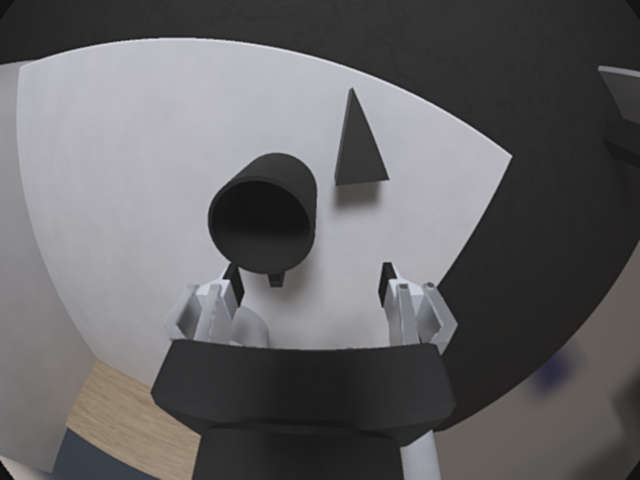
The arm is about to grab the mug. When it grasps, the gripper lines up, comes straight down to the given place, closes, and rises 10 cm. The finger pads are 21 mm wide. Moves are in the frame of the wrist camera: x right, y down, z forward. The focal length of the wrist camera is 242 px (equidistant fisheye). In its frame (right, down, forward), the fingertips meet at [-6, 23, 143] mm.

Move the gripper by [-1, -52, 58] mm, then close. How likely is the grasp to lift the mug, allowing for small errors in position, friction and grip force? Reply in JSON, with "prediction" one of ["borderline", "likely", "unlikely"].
{"prediction": "likely"}
